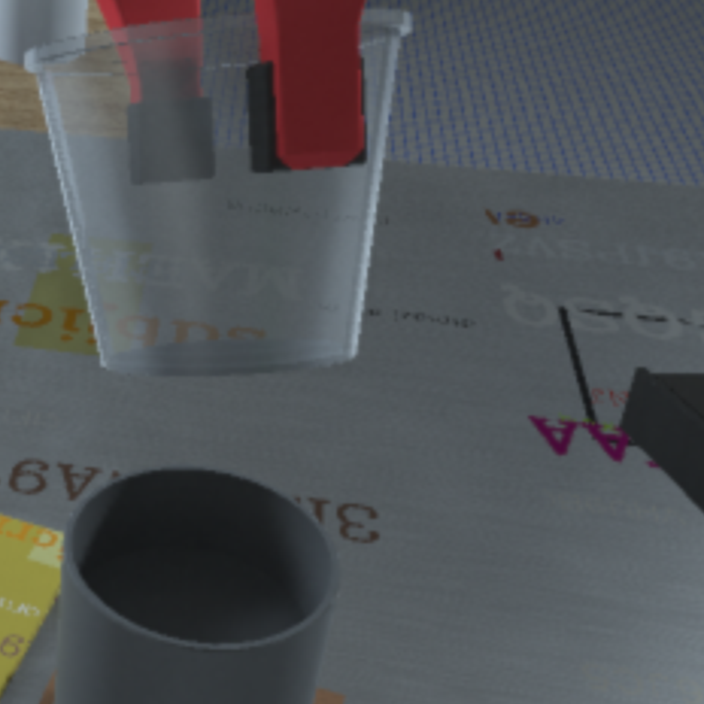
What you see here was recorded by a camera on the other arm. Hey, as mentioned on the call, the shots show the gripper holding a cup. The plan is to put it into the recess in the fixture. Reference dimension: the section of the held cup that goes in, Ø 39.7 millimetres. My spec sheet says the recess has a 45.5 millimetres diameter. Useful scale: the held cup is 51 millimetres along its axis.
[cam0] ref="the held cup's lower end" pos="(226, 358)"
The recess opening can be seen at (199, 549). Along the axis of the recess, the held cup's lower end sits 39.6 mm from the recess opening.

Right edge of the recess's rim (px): (332, 570)
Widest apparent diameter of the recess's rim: 263 px
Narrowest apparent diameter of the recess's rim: 172 px
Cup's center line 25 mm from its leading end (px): (219, 202)
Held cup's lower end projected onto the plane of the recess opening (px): (201, 540)
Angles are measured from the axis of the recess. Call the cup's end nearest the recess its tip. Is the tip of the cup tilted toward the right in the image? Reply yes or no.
yes
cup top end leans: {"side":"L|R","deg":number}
{"side":"L","deg":10}
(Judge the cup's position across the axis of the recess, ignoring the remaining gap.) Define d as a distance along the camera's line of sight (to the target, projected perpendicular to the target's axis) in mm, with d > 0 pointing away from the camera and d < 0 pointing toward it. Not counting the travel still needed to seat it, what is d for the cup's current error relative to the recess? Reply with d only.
2.3
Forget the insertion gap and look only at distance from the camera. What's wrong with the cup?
Too far from the camera.
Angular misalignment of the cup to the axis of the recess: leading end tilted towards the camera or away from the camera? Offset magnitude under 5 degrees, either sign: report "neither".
Towards
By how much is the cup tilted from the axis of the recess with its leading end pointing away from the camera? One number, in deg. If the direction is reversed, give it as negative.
-26
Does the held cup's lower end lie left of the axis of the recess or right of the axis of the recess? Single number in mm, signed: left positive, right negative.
-0.1
